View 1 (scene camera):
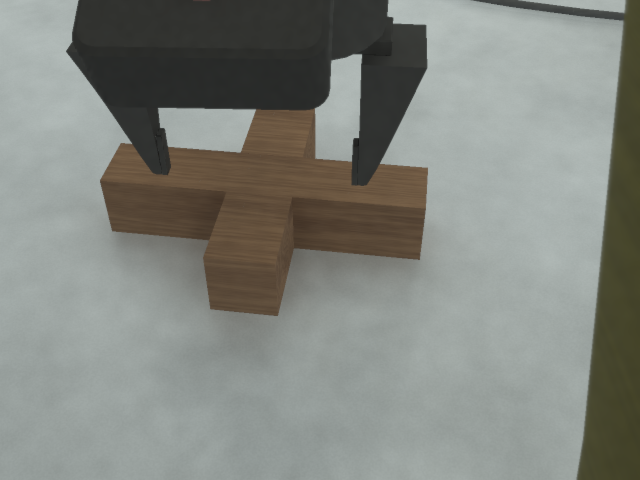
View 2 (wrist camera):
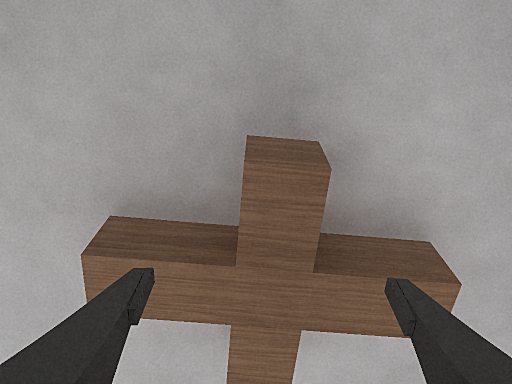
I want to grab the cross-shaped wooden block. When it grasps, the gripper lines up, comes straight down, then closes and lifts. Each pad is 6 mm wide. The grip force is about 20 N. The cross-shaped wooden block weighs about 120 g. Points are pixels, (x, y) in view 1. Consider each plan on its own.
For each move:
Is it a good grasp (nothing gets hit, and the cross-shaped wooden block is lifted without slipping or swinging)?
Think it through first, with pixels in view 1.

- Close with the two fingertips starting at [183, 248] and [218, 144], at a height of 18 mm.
Way in: clear.
The fingers overlap it by 12 mm from their tips.
Width at the pads: 28 mm
Once gripped, the pads press on it head-on.
Weight: about 120 g
Center of mass: [267, 200], 30 mm horizontally from the middle of where it's gripped
The pads can hold that.
Answer: Yes.

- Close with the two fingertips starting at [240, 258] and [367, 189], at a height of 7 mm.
Way in: a finger hits the cross-shaped wooden block at [236, 223].
Answer: No.
